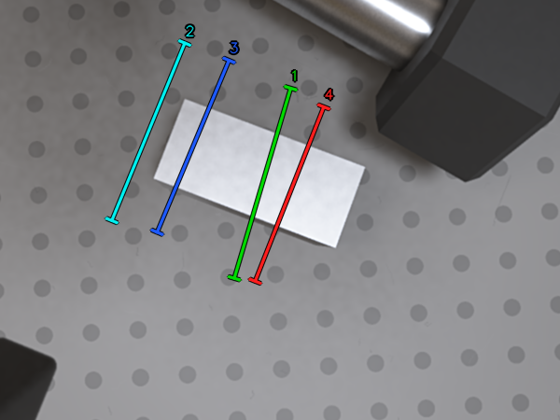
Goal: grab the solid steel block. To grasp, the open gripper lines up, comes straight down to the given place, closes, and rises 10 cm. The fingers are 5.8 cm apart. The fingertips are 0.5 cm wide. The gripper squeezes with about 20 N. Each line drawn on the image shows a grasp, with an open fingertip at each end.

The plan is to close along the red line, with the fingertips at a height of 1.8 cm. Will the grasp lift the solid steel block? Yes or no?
Yes
